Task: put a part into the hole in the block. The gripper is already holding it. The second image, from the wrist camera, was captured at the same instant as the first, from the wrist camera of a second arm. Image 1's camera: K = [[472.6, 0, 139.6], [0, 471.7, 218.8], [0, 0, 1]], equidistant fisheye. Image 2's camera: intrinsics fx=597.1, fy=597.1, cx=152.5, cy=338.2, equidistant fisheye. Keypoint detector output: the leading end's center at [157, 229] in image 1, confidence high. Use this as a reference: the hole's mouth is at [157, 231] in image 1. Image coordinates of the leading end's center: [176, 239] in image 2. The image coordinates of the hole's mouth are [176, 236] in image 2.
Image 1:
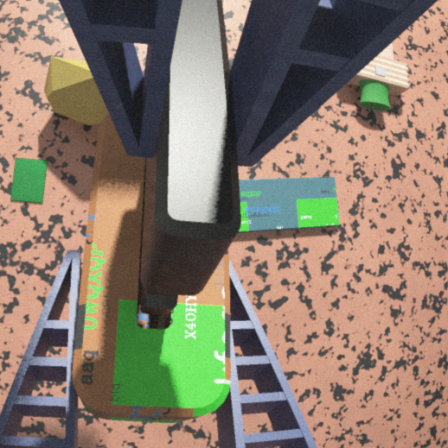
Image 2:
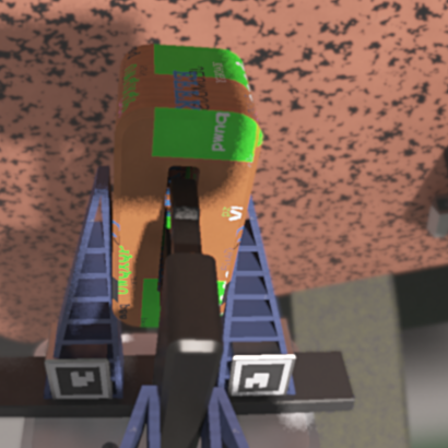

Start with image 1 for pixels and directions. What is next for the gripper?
It's lined up and straight, so slide it straight in.
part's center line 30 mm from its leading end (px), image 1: [185, 118]
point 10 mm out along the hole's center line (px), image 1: [164, 203]
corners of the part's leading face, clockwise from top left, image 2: [170, 177], [196, 179], [181, 290], [159, 289]
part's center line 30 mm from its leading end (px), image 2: [181, 370]
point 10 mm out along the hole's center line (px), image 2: [178, 274]
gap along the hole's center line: 0.8 mm
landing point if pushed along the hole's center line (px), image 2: [176, 236]
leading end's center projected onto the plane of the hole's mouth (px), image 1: [157, 231]
